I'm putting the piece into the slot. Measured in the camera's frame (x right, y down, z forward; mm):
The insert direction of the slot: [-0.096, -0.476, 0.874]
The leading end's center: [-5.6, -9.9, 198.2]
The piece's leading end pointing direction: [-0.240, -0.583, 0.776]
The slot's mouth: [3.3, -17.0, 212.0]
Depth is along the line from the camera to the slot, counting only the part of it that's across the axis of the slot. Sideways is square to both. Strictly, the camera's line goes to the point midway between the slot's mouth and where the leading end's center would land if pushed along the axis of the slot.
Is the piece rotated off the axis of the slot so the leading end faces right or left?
left
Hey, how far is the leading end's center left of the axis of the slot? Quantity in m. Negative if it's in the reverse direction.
0.0101
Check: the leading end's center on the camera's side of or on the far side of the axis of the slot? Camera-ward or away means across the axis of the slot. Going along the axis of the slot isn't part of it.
camera's side
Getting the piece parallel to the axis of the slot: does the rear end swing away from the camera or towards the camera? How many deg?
towards, 10 degrees
